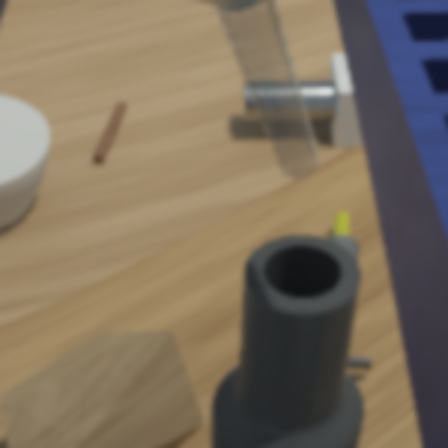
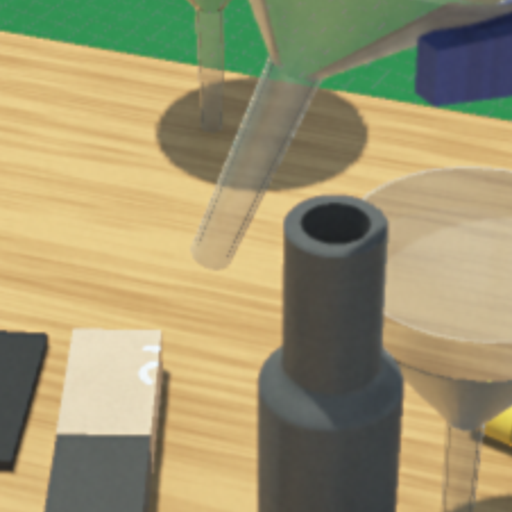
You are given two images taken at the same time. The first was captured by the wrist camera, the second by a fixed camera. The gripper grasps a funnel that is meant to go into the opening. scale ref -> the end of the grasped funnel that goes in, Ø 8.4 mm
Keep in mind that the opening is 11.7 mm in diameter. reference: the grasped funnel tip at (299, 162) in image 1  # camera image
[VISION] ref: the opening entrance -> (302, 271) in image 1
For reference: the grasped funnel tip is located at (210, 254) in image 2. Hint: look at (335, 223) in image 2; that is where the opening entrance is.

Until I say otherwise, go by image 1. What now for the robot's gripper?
Swing the funnel's back end 13.7° right and 14.9° away from the camera, pivoting on its lower end. Move the funnel 1.9 mm right and 23.5 mm towards the camera. Then guide it straight in.

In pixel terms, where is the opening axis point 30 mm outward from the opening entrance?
(316, 112)

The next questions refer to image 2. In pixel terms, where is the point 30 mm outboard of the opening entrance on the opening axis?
(340, 66)

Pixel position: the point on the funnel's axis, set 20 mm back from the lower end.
(251, 164)

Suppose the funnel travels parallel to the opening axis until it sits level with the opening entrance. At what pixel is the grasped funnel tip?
(210, 267)

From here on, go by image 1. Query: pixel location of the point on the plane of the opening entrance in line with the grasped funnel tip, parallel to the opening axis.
(298, 173)
